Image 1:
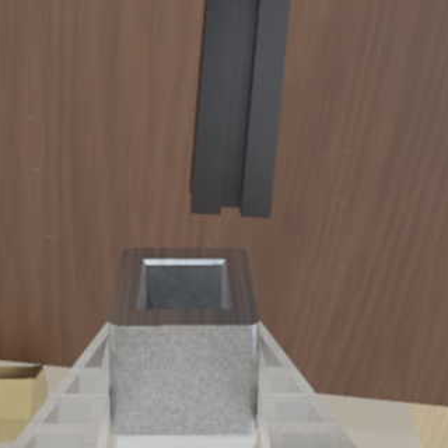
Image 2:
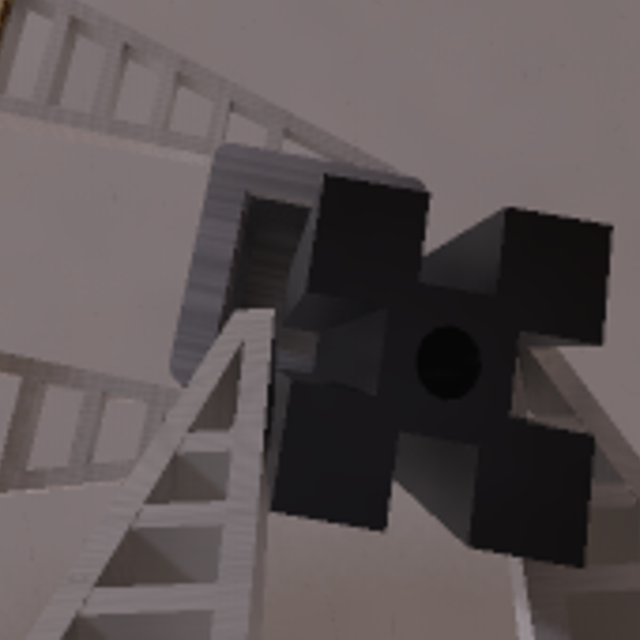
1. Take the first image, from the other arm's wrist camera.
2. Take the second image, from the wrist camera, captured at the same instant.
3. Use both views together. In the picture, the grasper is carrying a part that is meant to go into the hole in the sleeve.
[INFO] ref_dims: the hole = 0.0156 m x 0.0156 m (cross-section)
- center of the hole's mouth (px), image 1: (184, 282)
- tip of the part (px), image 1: (227, 201)
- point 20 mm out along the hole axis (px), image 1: (184, 183)
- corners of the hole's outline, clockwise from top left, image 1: (146, 261), (222, 261), (227, 306), (140, 306)
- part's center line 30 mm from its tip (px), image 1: (240, 53)
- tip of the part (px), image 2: (345, 358)
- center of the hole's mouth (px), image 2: (301, 277)
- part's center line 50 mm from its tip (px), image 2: (373, 359)
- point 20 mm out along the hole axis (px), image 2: (297, 251)
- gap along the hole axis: 13.4 mm
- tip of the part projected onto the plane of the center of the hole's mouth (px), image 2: (345, 369)
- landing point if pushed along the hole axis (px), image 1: (226, 263)
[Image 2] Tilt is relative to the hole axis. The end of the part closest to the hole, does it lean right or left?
It leans left.
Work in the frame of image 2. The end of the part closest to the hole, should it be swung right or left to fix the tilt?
It should be swung right.
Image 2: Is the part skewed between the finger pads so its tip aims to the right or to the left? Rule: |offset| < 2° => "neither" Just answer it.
left
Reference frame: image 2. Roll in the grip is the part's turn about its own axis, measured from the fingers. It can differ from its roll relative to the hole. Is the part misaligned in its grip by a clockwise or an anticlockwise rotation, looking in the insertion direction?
Clockwise
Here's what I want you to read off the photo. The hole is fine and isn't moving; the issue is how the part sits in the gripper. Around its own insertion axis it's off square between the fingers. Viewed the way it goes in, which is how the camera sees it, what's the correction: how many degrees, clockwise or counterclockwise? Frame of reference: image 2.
11 degrees counterclockwise
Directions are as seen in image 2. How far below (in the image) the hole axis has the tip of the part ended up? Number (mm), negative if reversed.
9.7
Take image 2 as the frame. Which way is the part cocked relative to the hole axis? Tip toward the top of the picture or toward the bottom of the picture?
up
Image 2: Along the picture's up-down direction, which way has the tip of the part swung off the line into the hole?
Upward
